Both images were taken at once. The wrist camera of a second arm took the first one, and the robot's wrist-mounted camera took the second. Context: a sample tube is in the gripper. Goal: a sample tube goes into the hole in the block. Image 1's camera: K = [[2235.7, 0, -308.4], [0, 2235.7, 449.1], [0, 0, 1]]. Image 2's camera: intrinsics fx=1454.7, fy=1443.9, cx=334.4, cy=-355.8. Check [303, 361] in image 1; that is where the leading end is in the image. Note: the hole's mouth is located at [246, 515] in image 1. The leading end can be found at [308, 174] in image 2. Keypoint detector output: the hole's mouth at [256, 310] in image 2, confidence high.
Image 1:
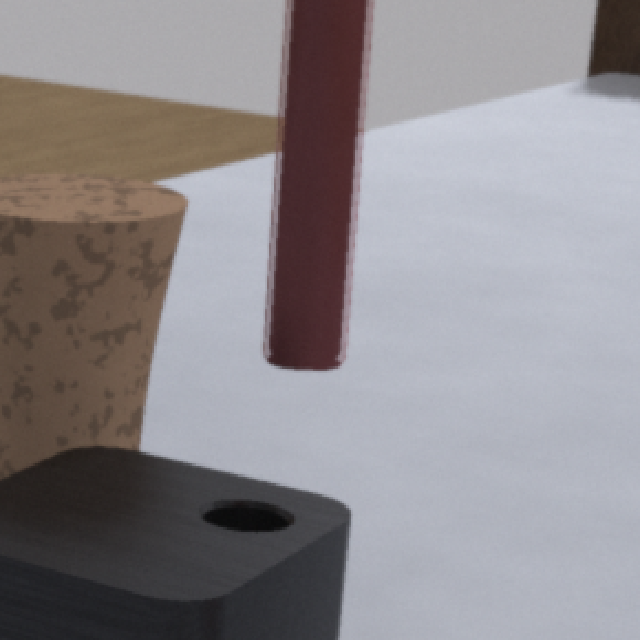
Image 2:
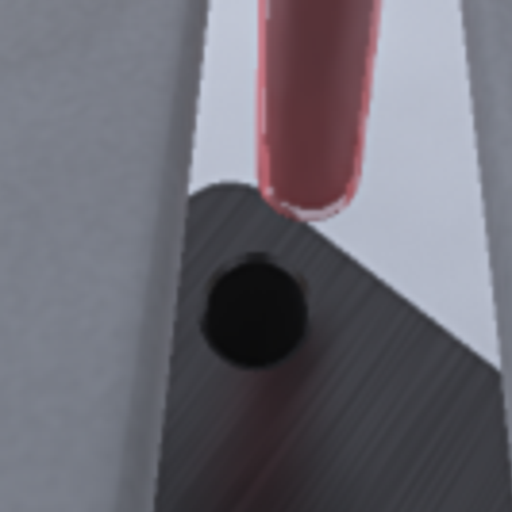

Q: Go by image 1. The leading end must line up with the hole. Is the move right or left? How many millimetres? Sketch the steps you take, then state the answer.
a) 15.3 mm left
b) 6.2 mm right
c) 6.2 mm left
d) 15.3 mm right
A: Leading end at [303, 361], hole at [246, 515]
Gap along the axis ≈ 25.5 mm
Pushed straight in, it lands at [288, 527]
Its miss has a component of 43.2 px right
Scale that way ≈ 6.93 px/mm
Offset = 43.2 / 6.93 = 6.2 mm
Final answer: c

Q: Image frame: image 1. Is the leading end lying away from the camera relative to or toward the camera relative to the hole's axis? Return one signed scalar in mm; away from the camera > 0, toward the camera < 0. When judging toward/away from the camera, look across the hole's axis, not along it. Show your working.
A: Image 1: leading end at [303, 361], hole at [246, 515]
Image 2: leading end at [308, 174], hole at [256, 310]
Let g be the gap along the axis, d the offset away from image 1's camera, and s the offset to the right in image 1
s ≈ 6.2 mm
In image 1 it looks 22.8 mm out along the axis: 0.94 g + 0.34 d = 22.8
In image 2 it looks 4.3 mm across the axis (right is positive): -0.99 d + 0.14 s = 4.3
Solving: g = 25.5 mm, d = -3.5 mm
Final answer: -3.5

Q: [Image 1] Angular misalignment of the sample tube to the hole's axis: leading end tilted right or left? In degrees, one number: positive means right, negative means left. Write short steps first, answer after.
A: Leading end at [303, 361]
50 mm back along its center line: [329, 10]
If it were straight, that would be at [335, 11]
The difference has a component of 6.8 px left
At about 7.54 px/mm, that's 6.8 / 7.54 = 0.9 mm
Its rear end leans asin(0.9 / 50) = 1° that way, so its leading end points right
Final answer: 1

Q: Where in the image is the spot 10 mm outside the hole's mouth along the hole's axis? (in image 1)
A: [251, 452]

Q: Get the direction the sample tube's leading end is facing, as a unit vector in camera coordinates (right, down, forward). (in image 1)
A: [0.01, 0.96, 0.29]

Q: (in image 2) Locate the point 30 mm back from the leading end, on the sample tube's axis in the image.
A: [317, 38]

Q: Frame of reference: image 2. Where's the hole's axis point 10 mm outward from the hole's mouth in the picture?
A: [259, 277]

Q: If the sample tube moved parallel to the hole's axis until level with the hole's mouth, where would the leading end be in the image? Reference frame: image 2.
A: [295, 266]
